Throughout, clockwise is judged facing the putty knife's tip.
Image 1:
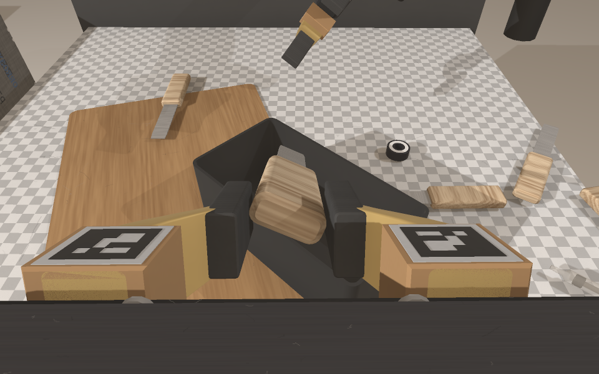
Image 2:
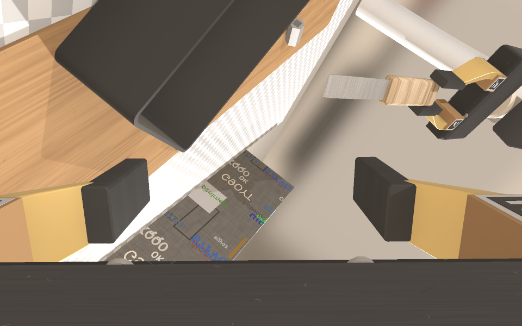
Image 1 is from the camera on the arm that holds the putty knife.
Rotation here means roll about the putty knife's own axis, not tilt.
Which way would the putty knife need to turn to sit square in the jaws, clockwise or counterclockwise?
Clockwise
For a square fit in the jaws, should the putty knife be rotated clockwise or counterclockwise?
Clockwise
